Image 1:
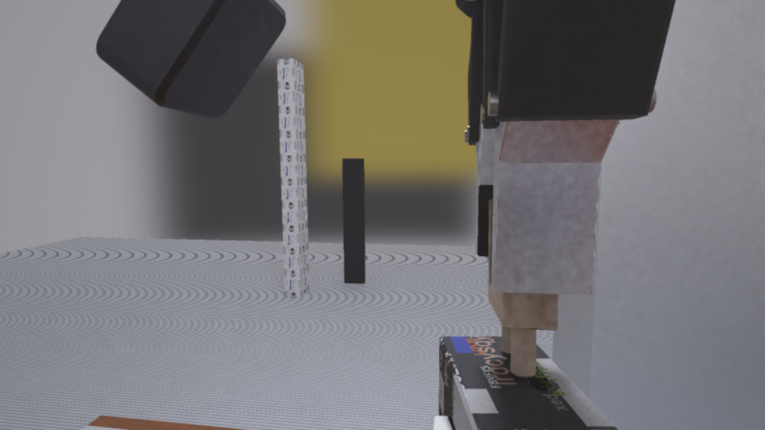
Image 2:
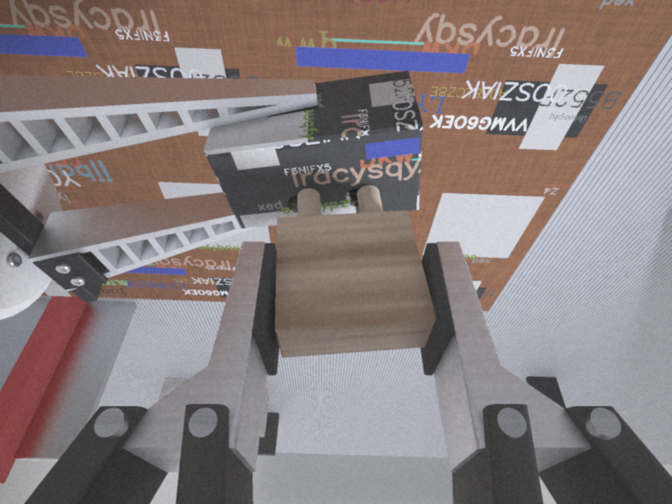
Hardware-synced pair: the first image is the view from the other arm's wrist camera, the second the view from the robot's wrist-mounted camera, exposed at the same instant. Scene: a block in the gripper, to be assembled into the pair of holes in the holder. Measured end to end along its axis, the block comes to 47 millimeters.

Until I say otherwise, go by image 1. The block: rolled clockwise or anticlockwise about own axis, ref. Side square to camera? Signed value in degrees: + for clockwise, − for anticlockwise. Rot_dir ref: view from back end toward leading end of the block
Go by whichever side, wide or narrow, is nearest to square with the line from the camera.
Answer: -10
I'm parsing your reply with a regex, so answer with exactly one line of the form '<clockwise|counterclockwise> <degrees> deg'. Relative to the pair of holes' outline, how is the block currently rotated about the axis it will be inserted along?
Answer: clockwise 7 deg
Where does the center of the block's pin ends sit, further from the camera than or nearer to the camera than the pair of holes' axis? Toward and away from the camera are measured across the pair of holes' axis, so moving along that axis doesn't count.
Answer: Further
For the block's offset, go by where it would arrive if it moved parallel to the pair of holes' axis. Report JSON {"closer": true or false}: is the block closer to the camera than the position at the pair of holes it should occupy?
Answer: {"closer": false}
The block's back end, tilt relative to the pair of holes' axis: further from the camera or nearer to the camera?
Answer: Further
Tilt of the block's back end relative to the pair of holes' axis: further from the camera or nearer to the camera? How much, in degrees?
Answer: Further, 3 deg
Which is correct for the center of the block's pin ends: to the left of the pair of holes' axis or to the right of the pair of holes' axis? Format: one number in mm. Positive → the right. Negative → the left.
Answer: -4.0
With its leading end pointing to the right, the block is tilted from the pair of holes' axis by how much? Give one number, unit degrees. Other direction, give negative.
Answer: 1
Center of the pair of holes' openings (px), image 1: x=532, y=369
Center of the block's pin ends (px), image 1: x=517, y=362
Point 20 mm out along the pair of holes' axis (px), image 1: x=534, y=299
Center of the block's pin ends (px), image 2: x=338, y=193
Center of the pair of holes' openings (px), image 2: x=328, y=200
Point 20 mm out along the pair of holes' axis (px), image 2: x=329, y=253
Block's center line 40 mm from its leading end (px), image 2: x=352, y=314
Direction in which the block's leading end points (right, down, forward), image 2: [-0.08, -0.78, 0.62]
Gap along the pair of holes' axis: 0.8 mm
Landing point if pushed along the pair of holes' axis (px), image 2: x=338, y=191
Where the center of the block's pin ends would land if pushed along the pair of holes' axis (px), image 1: x=517, y=364
